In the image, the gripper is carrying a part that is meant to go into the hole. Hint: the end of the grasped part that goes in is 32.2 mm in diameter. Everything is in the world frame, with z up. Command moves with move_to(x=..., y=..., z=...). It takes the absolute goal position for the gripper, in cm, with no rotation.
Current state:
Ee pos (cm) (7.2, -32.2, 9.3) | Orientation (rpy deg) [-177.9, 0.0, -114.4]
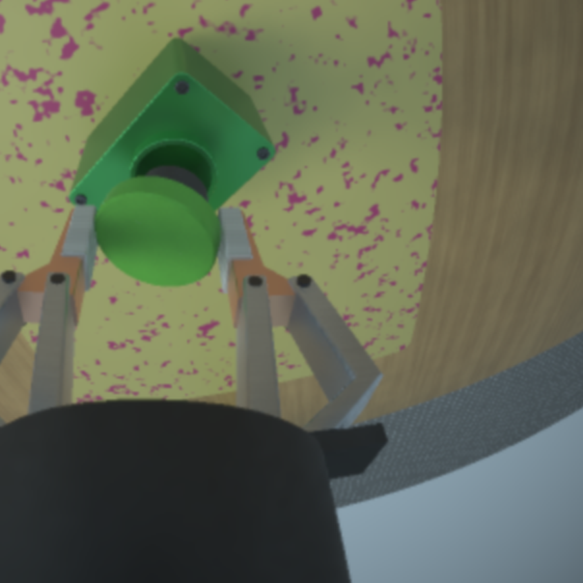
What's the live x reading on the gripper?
7.2
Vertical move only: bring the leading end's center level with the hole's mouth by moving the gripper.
move_to(x=7.2, y=-32.2, z=8.1)
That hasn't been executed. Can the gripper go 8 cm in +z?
move_to(x=7.2, y=-32.2, z=17.3)
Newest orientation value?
[-177.9, 0.0, -114.4]
